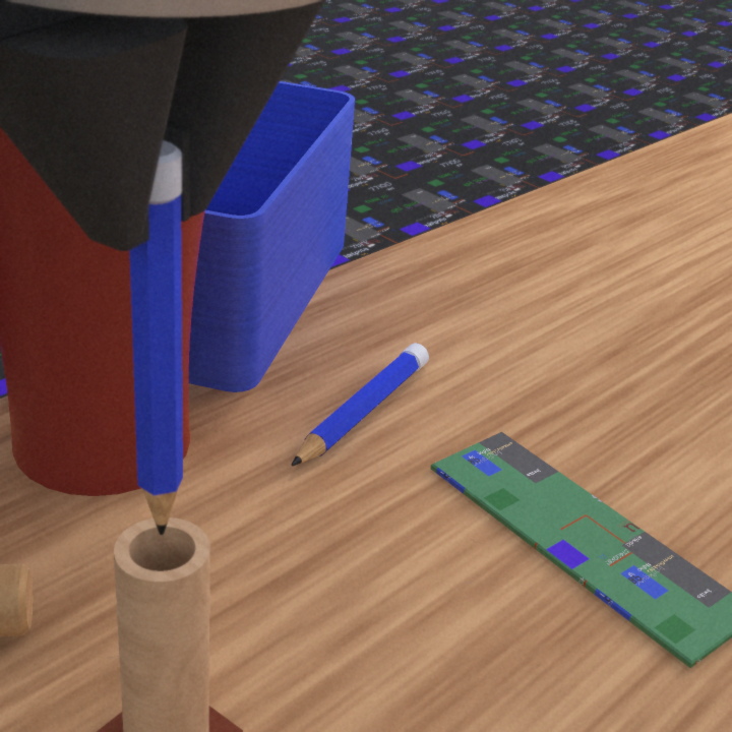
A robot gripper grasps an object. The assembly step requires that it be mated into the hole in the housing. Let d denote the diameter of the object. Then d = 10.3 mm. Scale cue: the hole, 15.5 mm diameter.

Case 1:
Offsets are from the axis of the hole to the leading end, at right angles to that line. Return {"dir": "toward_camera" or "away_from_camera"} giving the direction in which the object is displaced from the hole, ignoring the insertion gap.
{"dir": "toward_camera"}
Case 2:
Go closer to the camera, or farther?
Farther.
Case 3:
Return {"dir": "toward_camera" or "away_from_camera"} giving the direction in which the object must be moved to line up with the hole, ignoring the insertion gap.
{"dir": "away_from_camera"}
